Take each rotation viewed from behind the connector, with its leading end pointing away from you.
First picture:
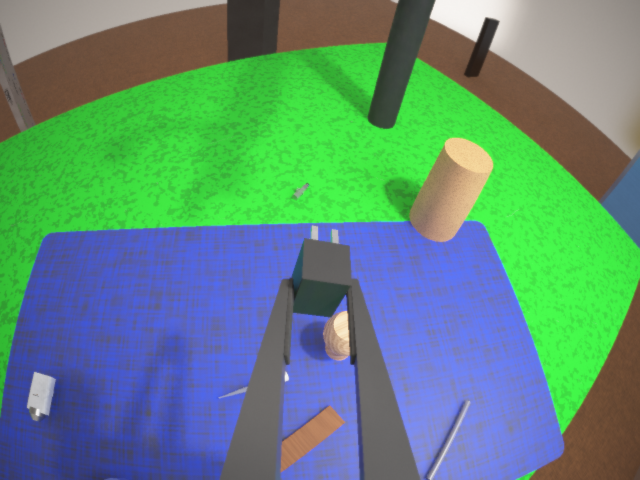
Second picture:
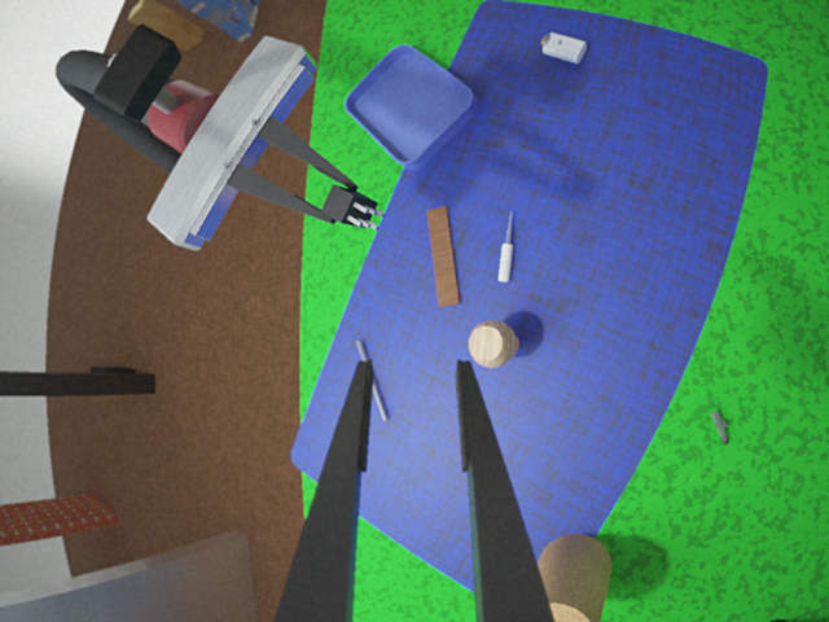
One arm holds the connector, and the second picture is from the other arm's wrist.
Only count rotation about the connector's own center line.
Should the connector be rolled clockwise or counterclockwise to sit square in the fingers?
counterclockwise
